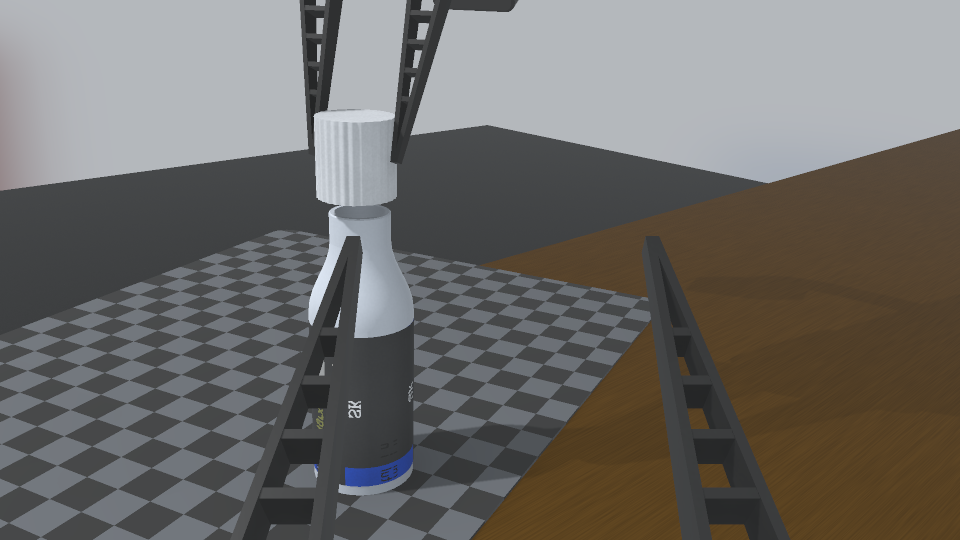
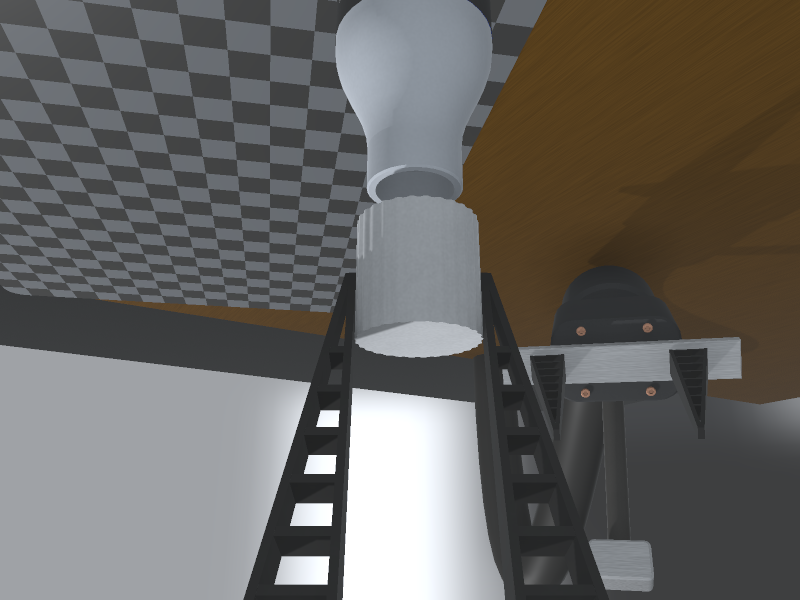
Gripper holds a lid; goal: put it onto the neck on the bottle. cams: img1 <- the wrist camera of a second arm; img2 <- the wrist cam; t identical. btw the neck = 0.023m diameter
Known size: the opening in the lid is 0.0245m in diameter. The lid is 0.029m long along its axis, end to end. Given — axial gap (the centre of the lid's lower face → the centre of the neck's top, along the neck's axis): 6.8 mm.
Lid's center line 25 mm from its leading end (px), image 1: (355, 127)
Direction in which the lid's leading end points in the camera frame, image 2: [0.00, -0.94, 0.34]
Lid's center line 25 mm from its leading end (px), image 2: (418, 323)
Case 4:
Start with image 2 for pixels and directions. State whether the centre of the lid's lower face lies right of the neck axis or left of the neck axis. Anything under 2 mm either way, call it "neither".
neither
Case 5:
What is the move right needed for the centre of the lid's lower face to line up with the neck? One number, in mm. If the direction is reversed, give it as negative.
-0.6
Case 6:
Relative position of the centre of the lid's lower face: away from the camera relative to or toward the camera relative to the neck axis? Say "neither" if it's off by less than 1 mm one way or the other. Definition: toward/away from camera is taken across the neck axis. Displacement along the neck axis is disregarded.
Away
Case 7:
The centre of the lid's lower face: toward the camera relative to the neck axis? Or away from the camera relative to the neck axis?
Away
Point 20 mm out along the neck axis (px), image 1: (359, 157)
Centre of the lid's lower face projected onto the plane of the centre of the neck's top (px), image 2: (417, 199)
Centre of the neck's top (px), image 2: (414, 191)
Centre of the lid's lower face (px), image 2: (417, 224)
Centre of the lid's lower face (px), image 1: (356, 195)
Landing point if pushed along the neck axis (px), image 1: (357, 213)
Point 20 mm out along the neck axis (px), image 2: (415, 268)
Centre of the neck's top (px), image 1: (359, 211)
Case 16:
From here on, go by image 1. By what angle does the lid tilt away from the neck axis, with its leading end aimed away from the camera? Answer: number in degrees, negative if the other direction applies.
0
